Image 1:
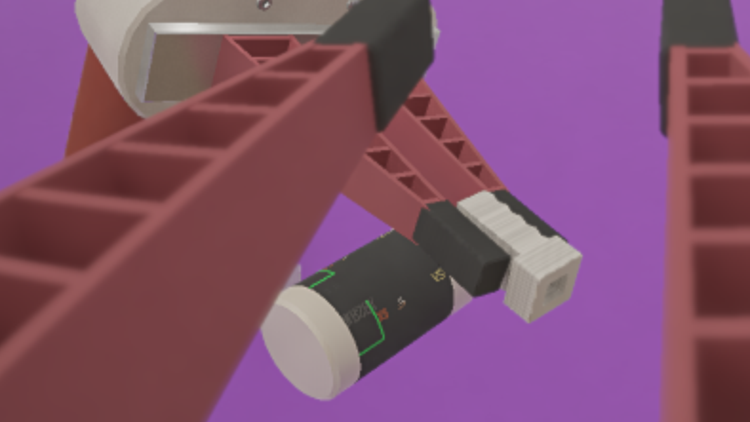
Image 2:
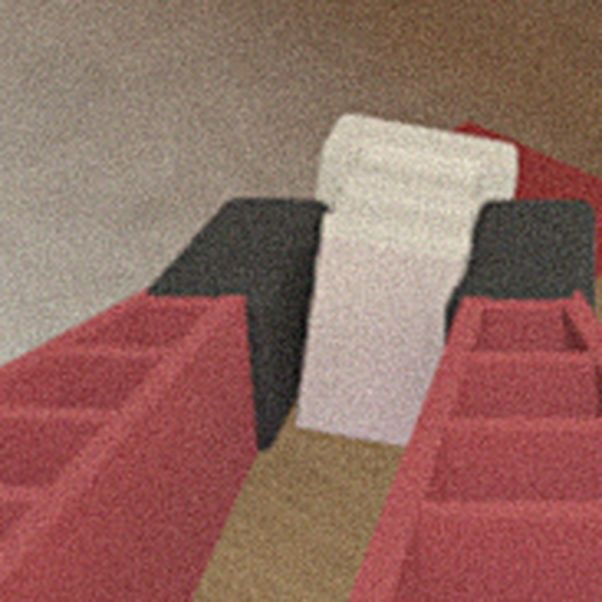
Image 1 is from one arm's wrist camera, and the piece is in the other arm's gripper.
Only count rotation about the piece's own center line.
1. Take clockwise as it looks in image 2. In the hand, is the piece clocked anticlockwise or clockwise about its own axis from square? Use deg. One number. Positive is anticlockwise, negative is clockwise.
-11.6

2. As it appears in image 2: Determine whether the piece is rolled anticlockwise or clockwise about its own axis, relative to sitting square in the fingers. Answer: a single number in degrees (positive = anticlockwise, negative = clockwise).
-11.6

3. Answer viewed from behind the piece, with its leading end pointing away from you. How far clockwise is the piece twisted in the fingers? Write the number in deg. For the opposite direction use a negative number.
+11.6

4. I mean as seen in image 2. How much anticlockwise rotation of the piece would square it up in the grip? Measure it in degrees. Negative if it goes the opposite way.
+11.6
